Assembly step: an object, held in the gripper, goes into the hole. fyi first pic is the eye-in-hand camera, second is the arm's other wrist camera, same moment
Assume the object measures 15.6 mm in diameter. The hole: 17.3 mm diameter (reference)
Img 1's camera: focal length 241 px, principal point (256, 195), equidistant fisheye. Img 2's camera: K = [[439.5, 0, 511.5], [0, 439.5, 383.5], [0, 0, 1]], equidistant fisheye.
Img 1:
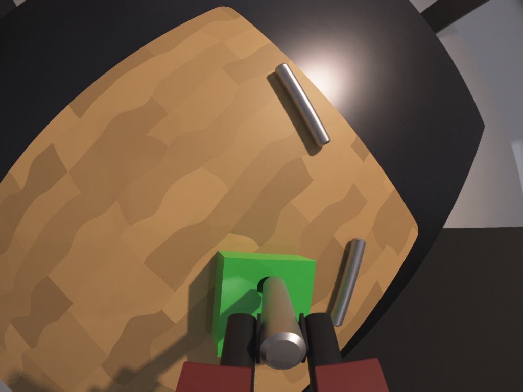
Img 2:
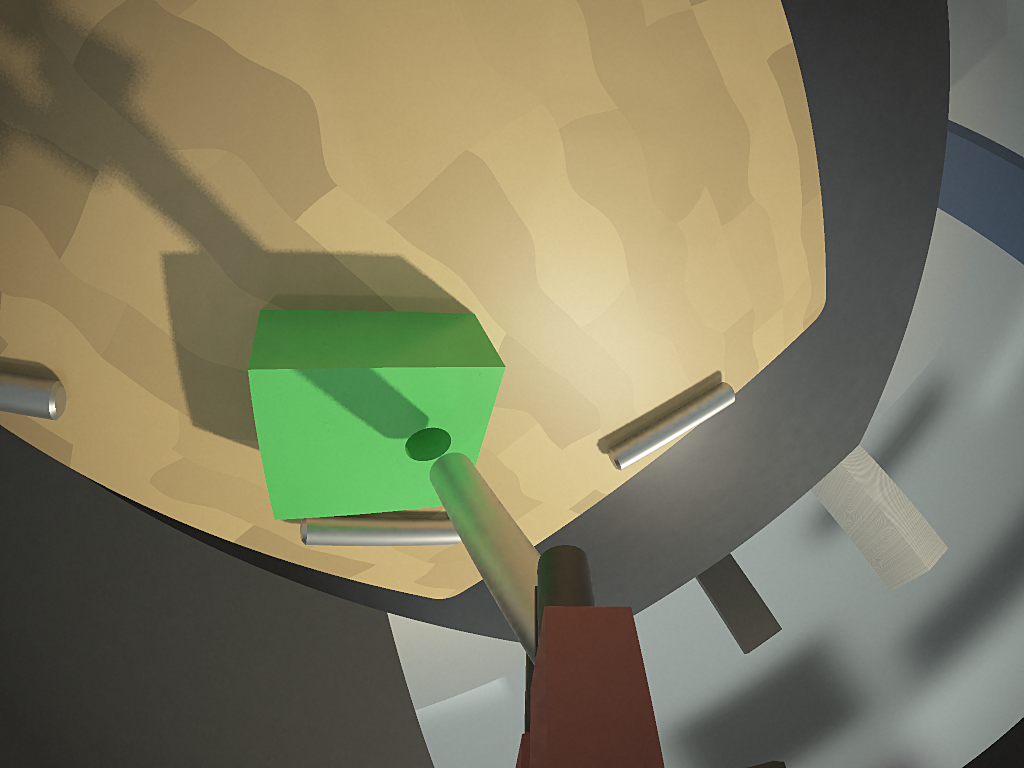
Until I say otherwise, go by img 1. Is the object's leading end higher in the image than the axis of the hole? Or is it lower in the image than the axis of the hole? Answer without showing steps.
Higher
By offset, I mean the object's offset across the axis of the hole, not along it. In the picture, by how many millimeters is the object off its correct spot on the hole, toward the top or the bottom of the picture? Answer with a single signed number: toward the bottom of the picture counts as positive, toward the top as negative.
-5 mm
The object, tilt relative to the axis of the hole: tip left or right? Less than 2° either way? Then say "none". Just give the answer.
Right
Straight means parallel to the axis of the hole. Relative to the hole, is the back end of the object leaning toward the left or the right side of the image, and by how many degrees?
Toward the left side, 19 degrees
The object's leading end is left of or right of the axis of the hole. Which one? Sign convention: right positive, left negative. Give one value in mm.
0
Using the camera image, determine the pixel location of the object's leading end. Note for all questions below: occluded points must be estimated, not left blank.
(274, 286)
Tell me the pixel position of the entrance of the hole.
(268, 287)
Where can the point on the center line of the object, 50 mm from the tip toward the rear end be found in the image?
(277, 311)
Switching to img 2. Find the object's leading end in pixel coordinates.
(449, 469)
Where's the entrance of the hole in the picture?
(428, 445)
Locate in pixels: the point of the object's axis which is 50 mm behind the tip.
(509, 565)
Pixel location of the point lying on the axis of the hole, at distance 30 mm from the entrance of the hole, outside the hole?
(450, 512)
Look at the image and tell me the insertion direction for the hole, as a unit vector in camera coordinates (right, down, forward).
[-0.36, -0.62, 0.70]
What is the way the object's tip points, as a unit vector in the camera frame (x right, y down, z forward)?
[-0.42, -0.33, 0.85]
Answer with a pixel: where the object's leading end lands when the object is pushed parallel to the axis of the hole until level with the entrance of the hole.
(440, 443)
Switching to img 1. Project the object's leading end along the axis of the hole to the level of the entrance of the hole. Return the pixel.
(267, 281)
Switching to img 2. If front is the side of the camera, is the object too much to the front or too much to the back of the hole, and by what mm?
Too much to the back, 1 mm.
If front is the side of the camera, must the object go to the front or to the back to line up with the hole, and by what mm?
To the front, 1 mm.
